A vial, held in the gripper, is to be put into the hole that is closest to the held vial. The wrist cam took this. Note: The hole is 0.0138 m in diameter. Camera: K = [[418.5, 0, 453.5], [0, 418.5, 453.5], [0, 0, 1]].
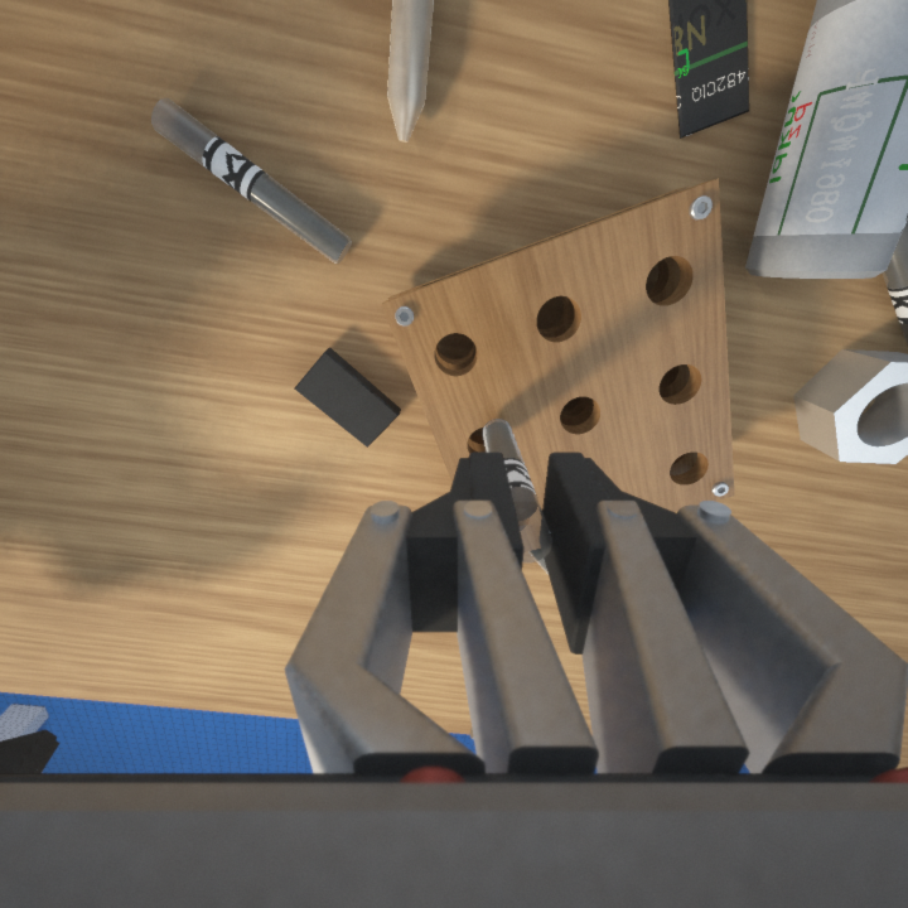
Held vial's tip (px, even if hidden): (496, 431)
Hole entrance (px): (486, 444)
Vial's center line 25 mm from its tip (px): (506, 464)
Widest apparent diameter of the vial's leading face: 26 px
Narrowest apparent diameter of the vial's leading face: 24 px
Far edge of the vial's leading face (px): (499, 442)
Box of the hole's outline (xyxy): [467, 426, 505, 462]
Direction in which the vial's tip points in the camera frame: [-0.02, -0.43, 0.90]
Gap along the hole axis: 3 mm
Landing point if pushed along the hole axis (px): (496, 427)

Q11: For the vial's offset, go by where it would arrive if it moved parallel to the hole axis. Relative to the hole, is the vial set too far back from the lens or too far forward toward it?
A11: Too far forward toward the lens, 6 mm.

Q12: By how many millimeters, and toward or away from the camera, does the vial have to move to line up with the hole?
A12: 6 mm away from the camera.

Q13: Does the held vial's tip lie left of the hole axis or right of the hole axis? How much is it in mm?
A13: 4 mm right

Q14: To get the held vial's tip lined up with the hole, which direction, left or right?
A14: Left

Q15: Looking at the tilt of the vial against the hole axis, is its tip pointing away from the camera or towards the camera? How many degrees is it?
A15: 1° away
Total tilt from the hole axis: 1°
